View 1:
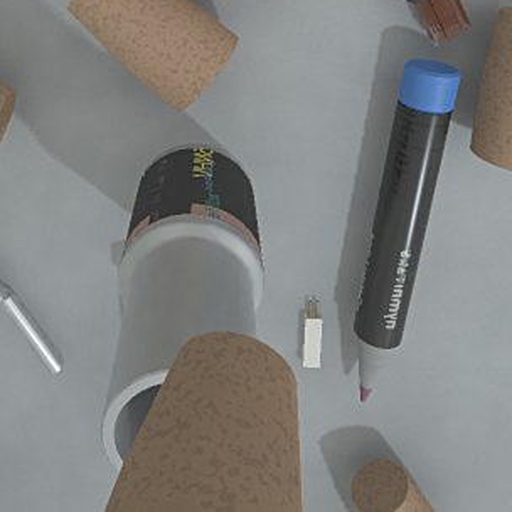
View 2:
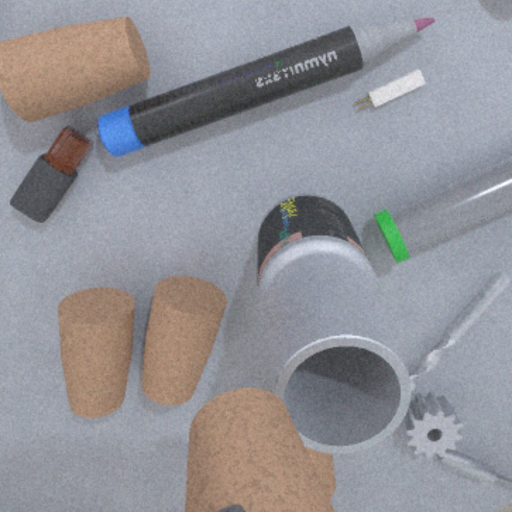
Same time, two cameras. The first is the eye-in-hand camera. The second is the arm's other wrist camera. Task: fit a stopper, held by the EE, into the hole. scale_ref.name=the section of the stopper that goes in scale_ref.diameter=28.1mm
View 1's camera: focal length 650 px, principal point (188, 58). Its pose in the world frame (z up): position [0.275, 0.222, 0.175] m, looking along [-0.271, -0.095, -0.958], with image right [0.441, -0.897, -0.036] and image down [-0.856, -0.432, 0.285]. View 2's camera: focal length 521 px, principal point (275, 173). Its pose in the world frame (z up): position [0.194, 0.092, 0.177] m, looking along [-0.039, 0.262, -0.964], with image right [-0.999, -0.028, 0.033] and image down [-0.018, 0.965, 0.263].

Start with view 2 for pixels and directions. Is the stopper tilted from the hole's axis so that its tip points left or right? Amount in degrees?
Left, 10°
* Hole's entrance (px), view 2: (342, 397)
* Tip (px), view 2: (239, 426)
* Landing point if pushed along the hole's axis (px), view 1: (233, 347)
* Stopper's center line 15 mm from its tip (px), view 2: (251, 487)
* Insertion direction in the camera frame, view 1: [0.04, -0.29, 0.96]
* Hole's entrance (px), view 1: (183, 437)
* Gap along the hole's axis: 8.2 mm
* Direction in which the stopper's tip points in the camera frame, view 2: [-0.22, -0.39, 0.90]
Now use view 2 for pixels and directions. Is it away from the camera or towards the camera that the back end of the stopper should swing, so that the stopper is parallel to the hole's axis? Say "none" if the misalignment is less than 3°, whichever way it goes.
Towards
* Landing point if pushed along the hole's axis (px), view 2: (240, 401)
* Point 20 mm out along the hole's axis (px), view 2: (357, 463)
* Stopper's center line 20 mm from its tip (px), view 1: (212, 486)
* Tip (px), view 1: (234, 379)
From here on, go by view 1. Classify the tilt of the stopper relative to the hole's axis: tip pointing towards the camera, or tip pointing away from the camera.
Towards
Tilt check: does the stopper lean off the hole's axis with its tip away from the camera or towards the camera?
Towards
